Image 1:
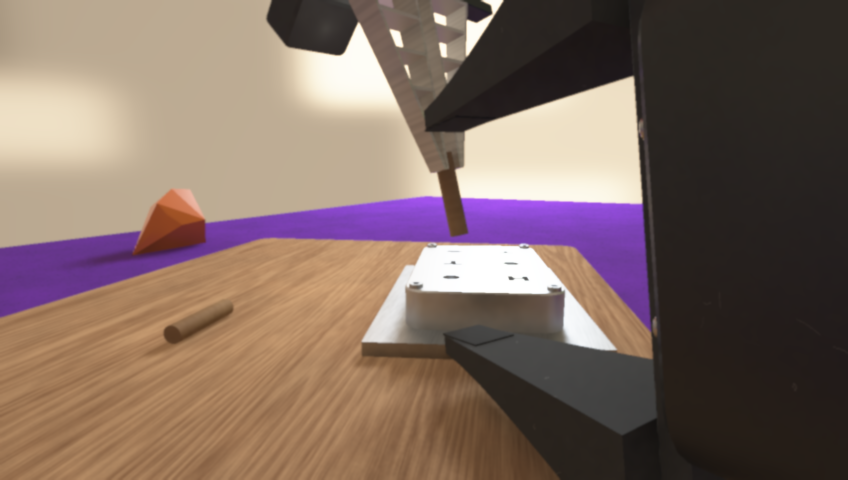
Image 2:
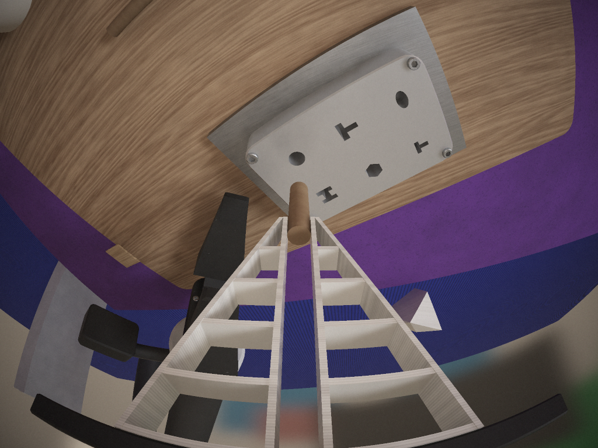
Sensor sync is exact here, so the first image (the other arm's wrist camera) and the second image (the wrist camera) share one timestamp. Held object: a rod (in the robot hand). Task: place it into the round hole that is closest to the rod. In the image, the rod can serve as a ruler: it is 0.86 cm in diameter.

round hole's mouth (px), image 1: [451, 277]
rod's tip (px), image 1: [459, 235]
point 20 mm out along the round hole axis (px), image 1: [451, 235]
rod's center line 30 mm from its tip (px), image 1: [446, 171]
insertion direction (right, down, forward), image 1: [0.01, 0.99, 0.17]
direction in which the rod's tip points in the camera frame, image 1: [0.21, 0.98, 0.06]
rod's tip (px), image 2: [298, 189]
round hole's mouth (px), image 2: [296, 158]
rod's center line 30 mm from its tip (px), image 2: [298, 223]
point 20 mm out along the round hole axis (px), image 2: [298, 181]
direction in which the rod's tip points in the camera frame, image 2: [0.00, -0.54, 0.84]
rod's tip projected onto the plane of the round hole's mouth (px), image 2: [297, 165]
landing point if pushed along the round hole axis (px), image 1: [459, 278]
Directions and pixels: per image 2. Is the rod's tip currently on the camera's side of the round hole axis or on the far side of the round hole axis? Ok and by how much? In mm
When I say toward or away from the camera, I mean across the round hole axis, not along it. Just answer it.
far side, 4.4 mm
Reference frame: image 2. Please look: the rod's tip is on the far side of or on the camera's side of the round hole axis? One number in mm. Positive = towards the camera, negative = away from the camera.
-4.4
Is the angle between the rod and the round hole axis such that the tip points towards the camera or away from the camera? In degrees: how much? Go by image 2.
away, 13°
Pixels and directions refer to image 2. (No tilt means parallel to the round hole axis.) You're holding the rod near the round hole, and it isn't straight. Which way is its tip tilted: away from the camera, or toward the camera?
away
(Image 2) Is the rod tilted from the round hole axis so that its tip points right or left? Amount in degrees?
right, 2°
